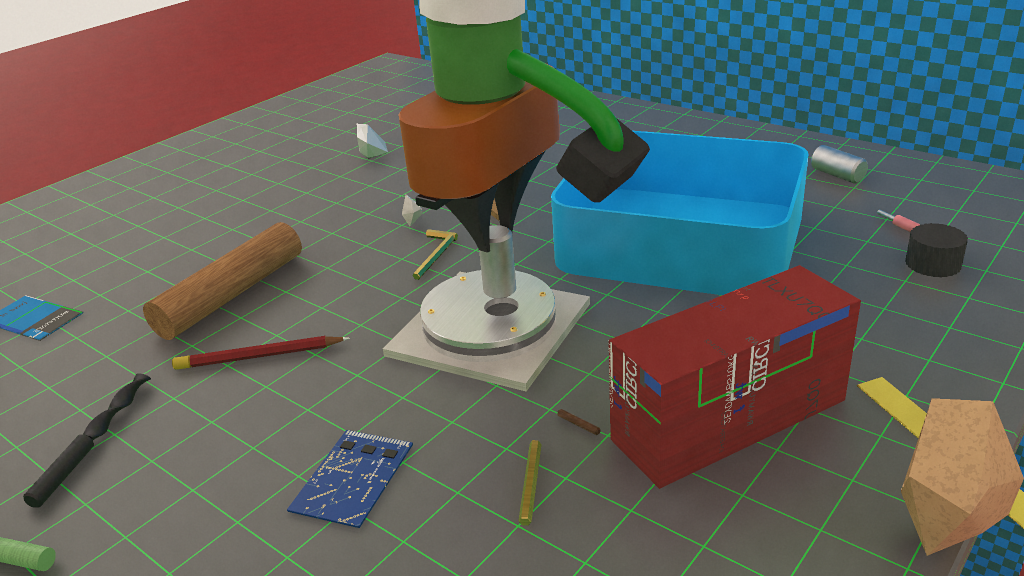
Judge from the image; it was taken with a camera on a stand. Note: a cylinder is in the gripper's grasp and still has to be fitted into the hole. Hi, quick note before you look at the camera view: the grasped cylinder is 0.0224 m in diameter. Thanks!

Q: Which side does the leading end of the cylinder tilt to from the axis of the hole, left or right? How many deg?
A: 0°
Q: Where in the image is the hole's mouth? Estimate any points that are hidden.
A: (501, 306)
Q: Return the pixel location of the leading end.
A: (500, 291)
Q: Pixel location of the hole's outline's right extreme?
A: (518, 304)
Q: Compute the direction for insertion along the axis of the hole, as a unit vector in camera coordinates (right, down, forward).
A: [0.07, 0.85, 0.53]
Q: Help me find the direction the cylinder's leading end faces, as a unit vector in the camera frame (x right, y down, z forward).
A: [0.07, 0.84, 0.53]
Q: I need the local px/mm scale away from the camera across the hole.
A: 0.8
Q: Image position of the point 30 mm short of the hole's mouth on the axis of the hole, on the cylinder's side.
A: (497, 268)
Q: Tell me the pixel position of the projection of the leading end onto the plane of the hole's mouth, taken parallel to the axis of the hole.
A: (501, 306)
